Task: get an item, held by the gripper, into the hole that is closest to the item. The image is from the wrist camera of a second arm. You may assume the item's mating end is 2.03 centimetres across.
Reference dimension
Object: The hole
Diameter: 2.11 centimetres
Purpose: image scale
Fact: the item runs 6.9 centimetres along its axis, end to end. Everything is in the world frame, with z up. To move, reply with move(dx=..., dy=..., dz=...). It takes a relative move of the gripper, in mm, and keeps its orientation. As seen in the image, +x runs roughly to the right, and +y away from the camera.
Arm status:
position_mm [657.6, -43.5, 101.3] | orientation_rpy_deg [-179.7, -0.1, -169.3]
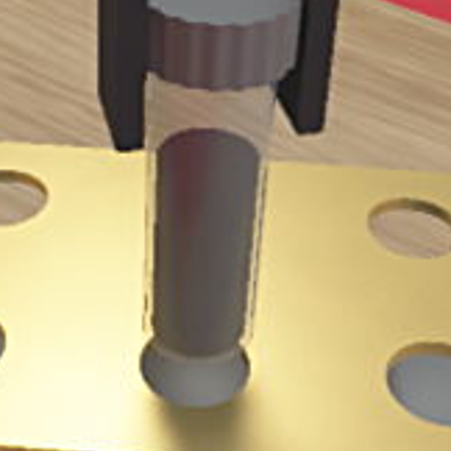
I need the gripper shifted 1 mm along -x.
move(dx=-1.0, dy=0.0, dz=0.0)
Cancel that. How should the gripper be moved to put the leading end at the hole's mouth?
move(dx=-0.3, dy=0.1, dz=-8.3)
